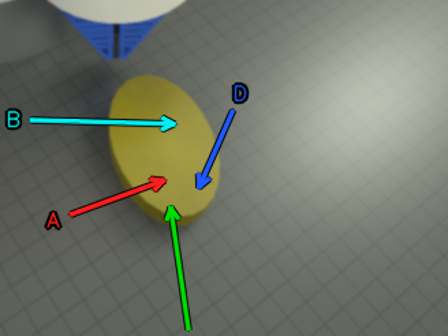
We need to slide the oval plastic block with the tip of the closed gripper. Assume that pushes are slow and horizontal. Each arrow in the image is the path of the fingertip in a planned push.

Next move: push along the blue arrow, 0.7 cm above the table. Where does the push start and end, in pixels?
From (232, 111) to (199, 186)

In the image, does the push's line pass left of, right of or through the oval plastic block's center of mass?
Right of it

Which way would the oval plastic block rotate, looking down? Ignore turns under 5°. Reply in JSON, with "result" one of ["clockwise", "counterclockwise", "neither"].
{"result": "clockwise"}
